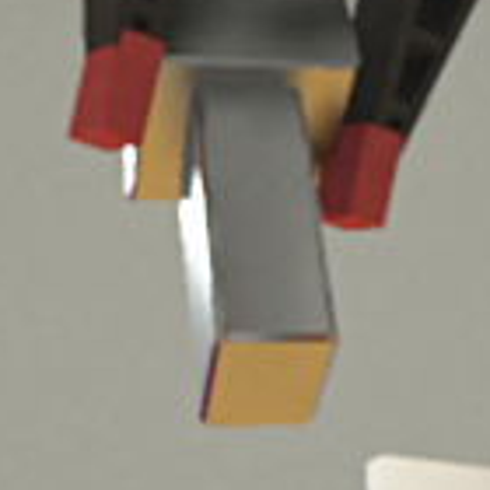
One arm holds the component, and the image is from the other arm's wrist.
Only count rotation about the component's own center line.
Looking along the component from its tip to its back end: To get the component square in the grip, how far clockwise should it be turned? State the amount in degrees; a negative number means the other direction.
25

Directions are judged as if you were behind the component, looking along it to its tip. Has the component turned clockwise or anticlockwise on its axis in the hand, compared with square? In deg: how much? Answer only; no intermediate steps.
Clockwise, 25°
